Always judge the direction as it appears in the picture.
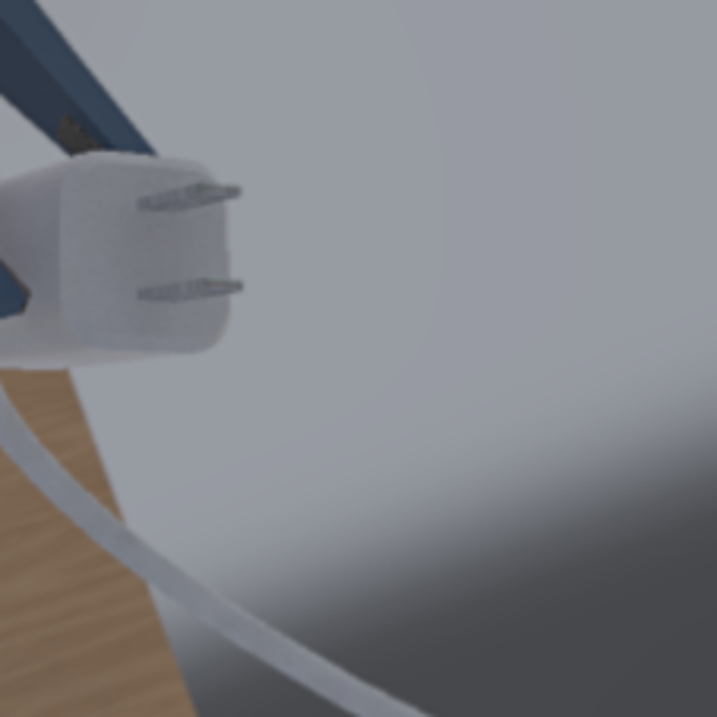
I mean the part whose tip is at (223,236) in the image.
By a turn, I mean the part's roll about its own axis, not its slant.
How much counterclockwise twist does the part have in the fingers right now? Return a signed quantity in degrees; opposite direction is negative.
-16
